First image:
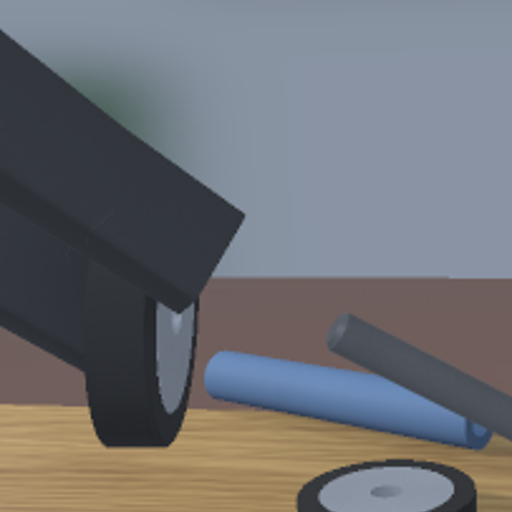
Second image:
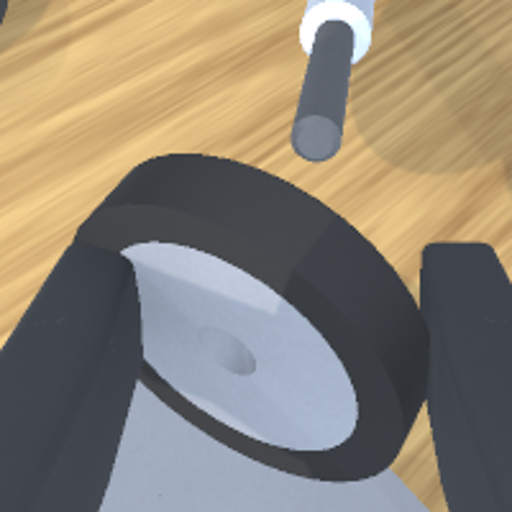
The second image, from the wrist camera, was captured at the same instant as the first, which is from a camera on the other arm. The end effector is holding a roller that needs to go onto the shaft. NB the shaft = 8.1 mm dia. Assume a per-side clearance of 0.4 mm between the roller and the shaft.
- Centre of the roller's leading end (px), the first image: (177, 312)
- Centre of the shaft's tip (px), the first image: (333, 328)
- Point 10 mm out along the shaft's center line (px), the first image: (287, 305)
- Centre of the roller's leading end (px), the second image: (266, 292)
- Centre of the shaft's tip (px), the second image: (315, 142)
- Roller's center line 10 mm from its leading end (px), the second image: (227, 349)
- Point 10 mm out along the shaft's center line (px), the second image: (309, 172)
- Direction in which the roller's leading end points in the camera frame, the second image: [0.47, -0.55, 0.69]
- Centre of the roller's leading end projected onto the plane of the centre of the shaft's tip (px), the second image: (288, 193)
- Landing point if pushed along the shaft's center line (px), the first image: (308, 376)
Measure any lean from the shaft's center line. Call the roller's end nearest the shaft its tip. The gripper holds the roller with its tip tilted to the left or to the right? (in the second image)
The tip is tilted to the right.
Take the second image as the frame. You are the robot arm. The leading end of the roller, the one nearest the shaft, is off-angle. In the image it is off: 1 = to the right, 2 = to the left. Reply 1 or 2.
1
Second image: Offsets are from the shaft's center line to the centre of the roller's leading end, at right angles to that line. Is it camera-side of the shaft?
No.
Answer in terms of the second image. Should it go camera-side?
Yes.
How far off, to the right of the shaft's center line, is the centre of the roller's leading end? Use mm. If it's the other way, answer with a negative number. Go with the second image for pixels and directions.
-2.5
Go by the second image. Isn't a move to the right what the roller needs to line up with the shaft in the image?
Yes
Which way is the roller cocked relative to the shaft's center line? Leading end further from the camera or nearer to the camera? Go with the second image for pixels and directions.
Nearer
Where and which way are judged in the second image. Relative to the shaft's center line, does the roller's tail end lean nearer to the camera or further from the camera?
Further
